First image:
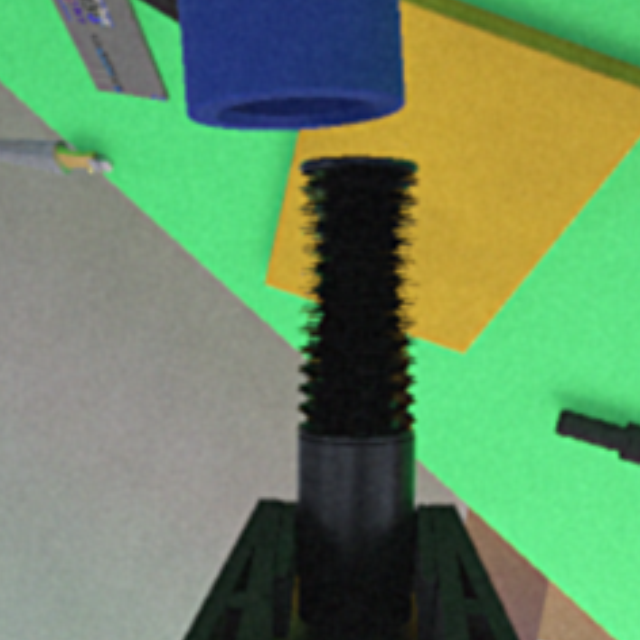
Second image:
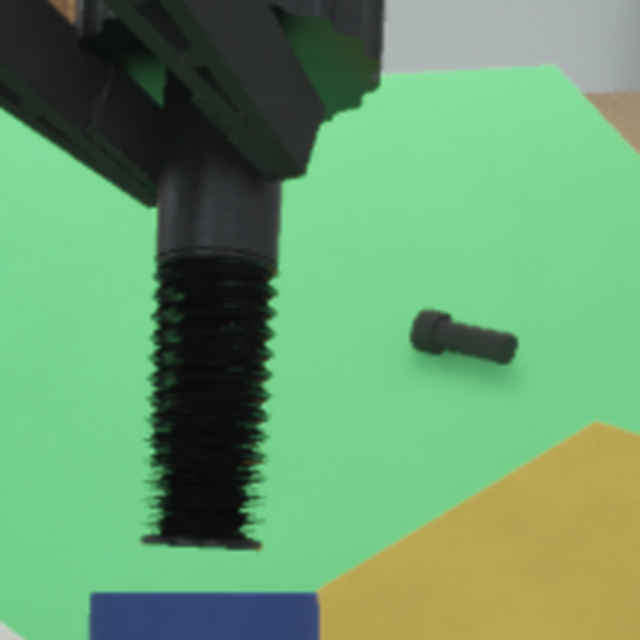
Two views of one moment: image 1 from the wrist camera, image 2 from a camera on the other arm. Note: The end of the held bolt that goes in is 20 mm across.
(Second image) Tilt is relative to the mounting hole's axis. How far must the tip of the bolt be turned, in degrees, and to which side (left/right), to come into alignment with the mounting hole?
3 degrees, right
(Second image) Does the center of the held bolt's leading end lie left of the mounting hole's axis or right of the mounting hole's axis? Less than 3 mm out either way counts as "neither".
neither
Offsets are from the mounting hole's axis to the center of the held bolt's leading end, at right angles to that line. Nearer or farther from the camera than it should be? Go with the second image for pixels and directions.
farther
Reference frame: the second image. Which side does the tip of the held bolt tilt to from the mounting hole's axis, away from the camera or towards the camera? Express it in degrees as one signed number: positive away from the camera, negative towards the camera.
2
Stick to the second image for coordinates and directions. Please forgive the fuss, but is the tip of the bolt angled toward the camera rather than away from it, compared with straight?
No
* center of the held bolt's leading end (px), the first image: (359, 162)
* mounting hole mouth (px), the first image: (296, 113)
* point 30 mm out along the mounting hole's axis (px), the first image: (309, 313)
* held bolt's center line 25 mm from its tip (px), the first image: (357, 318)
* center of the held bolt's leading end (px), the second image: (200, 548)
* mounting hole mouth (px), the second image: (204, 592)
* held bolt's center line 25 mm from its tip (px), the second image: (209, 386)
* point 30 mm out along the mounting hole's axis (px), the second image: (204, 383)
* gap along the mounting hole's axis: 6.8 mm
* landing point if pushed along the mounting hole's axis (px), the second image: (200, 592)
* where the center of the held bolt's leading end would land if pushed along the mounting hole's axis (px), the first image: (356, 120)
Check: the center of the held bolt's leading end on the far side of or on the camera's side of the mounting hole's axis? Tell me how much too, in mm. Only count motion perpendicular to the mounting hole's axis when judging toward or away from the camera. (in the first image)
9.1 mm to the far side
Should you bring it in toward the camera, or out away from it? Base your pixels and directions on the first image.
In toward the camera
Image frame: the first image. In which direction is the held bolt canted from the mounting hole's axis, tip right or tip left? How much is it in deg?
4° right
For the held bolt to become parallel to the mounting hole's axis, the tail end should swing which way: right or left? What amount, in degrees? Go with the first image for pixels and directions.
4° right
